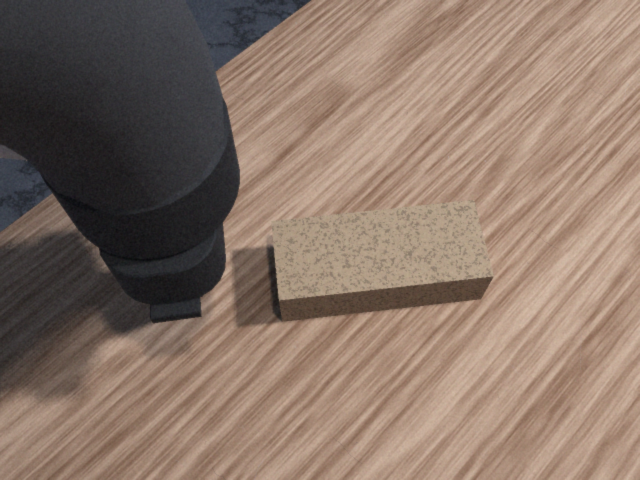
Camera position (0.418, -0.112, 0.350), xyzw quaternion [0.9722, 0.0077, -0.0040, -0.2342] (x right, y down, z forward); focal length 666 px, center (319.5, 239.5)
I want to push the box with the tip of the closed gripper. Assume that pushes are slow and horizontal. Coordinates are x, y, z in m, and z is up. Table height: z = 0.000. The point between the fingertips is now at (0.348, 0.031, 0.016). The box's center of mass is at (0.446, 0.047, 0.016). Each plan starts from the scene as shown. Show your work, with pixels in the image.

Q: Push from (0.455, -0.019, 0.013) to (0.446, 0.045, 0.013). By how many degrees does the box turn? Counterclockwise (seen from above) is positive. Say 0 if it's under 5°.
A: Center of mass: (377, 260)
Path: (397, 378) to (378, 266)
The line of the push goes through the center of mass.
That leaves almost no lever to turn it.
Answer: 0

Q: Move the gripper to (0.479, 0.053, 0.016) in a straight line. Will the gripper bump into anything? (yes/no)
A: Path of the gripper's tip: (198, 285) to (437, 252)
Height above the table: 0.016 m to 0.016 m
After 0.039 m, a finger hits the box at (277, 278).
Answer: yes

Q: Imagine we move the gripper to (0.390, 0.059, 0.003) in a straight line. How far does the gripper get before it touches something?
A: Path of the gripper's tip: (198, 285) to (279, 249)
Height above the table: 0.016 m to 0.003 m
After 0.043 m, a finger hits the box at (274, 252).
Answer: About 0.043 m
